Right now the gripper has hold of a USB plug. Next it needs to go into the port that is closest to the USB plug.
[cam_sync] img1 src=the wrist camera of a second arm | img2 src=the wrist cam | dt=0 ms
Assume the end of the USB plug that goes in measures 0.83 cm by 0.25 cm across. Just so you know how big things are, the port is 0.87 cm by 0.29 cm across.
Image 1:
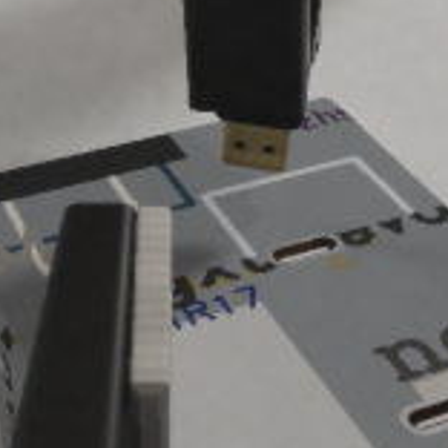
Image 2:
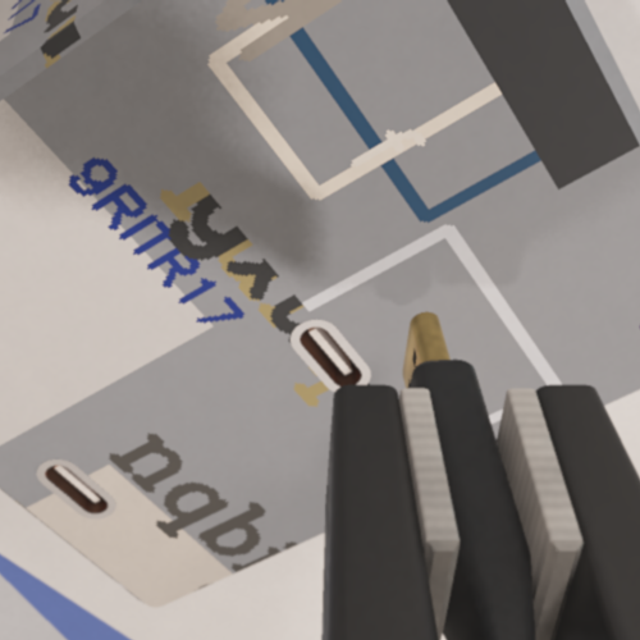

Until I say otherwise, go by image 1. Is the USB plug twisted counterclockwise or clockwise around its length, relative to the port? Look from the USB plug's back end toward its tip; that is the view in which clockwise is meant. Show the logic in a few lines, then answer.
Across its tip, its midline runs from [221, 160] to [285, 170]
Matched to the port, that would run from [224, 170] to [281, 160]
So it's rolled about 35° clockwise
Final answer: clockwise
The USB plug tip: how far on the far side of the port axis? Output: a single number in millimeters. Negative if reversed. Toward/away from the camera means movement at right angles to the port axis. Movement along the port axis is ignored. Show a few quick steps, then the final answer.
Image 1: tip at [253, 165], port at [304, 249]
Image 2: tip at [419, 345], port at [331, 357]
Let g be the gap along the axis, d the offset away from image 1's camera, and s the offset to the right in image 1
s ≈ -6.9 mm
In image 1 it looks 10.3 mm out along the axis: 0.8 g + 0.59 d + 0.02 s = 10.3
In image 2 it looks 7.7 mm across the axis (right is positive): 1.0 d - 0.04 s = 7.7
Solving: g = 7.6 mm, d = 7.4 mm
Final answer: 7.4
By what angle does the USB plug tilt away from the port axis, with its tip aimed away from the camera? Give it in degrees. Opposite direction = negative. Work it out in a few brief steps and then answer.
If it were straight, the USB plug would be seen about 57° from end-on
It's seen about 59° from end-on
Its back end leans 59 - 57 = 2° away from the camera, so its tip points towards the camera
Final answer: -2
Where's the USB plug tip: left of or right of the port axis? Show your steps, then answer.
Tip at [253, 165], port at [304, 249]
Gap along the axis ≈ 7.5 mm
Pushed straight in, it lands at [251, 213]
Its miss has a component of 54.2 px left
Scale that way ≈ 7.81 px/mm
Offset = 54.2 / 7.81 = 6.9 mm
Final answer: left
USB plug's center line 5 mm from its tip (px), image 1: [257, 131]
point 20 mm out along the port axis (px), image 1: [312, 112]
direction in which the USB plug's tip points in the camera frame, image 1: [-0.07, 0.85, 0.53]
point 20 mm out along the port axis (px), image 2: [351, 515]
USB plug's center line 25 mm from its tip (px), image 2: [483, 591]
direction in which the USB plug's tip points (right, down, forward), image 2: [-0.06, -0.71, 0.70]
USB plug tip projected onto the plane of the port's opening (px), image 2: [408, 292]
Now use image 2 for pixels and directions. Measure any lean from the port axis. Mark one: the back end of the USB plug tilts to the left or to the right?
right
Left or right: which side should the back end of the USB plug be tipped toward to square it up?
Left
